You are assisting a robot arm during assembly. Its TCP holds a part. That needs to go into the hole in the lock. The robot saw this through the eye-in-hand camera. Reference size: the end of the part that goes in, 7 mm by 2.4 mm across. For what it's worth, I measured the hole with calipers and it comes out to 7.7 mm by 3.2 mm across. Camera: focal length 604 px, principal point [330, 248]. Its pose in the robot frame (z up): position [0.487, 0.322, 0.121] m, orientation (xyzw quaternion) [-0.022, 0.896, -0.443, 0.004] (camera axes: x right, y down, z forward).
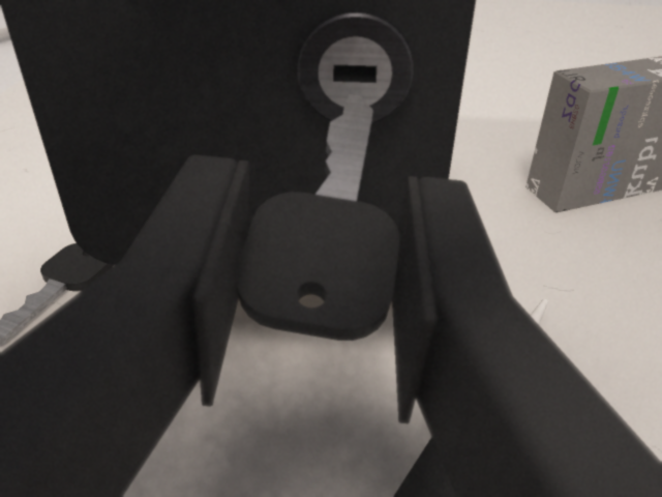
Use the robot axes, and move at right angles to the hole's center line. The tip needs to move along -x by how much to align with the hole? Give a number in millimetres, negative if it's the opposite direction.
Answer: 0
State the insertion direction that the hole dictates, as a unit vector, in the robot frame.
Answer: [0.00, -1.00, 0.00]
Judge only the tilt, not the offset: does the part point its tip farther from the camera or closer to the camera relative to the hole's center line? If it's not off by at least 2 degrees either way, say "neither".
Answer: closer
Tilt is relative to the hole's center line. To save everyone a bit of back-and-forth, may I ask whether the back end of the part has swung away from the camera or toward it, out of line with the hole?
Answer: Away
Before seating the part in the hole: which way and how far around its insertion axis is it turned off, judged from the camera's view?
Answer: clockwise 4.0°
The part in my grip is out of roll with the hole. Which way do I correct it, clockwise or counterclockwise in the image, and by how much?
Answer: Counterclockwise, by 4.0°.
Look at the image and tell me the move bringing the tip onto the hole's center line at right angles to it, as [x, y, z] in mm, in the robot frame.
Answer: [0.1, 0.0, 3.0]
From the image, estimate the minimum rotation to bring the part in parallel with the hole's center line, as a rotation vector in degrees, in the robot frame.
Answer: [17, 0, 7]
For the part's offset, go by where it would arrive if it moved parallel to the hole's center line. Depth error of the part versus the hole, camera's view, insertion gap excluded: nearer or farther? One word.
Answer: farther
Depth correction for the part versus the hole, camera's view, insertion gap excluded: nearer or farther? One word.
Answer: nearer
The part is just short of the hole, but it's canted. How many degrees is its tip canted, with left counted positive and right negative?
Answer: -7.2°
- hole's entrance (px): [355, 73]
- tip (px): [354, 100]
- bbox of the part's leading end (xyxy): [348, 94, 361, 107]
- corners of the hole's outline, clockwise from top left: [333, 64], [377, 65], [376, 83], [333, 81]
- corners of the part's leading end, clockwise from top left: [349, 94], [361, 96], [360, 107], [348, 105]
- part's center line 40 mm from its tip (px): [312, 297]
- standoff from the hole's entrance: 5 mm
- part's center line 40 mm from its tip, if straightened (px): [350, 237]
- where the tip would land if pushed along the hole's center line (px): [355, 90]
